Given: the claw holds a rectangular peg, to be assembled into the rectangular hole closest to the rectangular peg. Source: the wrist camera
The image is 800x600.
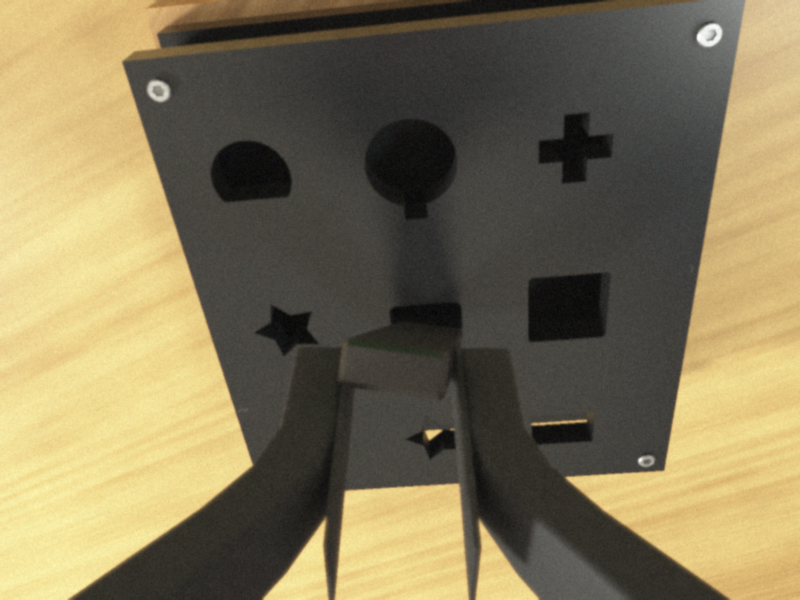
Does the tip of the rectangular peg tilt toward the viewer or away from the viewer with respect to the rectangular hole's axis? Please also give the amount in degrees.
34 deg away
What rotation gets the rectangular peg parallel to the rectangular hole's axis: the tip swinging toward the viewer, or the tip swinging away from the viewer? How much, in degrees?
34 deg toward
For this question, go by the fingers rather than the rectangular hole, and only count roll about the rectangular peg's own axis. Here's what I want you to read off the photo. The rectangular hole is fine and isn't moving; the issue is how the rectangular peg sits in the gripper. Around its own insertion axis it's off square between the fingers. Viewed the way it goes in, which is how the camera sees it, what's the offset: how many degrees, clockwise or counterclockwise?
7 degrees clockwise
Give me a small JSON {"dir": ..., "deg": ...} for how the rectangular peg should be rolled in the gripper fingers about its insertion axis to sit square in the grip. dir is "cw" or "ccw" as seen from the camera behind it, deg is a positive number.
{"dir": "ccw", "deg": 7}
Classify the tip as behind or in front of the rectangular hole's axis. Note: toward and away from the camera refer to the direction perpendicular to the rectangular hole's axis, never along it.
behind
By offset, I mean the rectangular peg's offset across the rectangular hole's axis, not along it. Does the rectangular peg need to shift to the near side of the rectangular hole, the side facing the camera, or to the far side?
near
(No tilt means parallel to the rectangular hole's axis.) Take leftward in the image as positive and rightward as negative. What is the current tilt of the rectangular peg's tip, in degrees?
-5°
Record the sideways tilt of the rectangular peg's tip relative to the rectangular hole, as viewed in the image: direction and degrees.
Right, 5°
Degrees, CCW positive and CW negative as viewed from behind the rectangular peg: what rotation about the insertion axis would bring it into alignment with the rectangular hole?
11°
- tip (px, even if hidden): (429, 339)
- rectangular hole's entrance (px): (426, 319)
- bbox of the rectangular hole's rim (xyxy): [388, 301, 463, 337]
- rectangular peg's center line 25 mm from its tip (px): (418, 348)
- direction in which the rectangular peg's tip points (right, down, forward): [0.12, -0.01, 0.99]
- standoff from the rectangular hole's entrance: 5.4 mm
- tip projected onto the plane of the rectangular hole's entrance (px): (428, 325)
